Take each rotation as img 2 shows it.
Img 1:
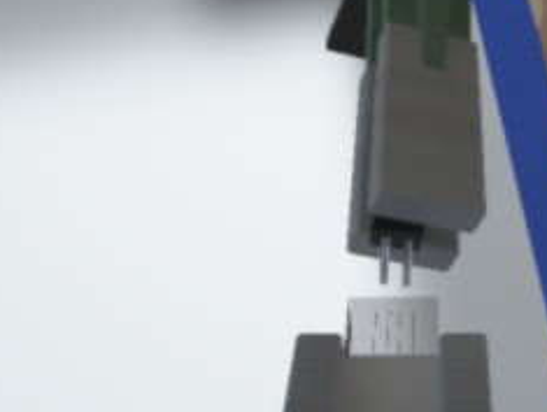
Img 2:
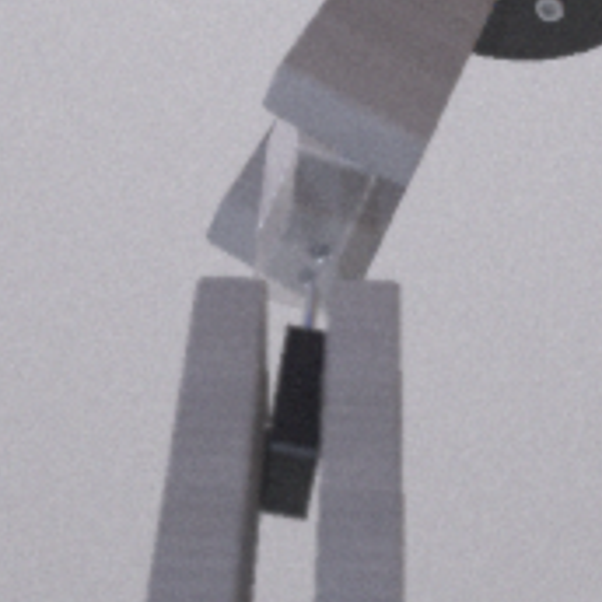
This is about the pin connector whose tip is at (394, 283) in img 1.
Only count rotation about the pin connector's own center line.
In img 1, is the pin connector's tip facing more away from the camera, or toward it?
toward
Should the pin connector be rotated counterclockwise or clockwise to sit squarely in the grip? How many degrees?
8 degrees counterclockwise
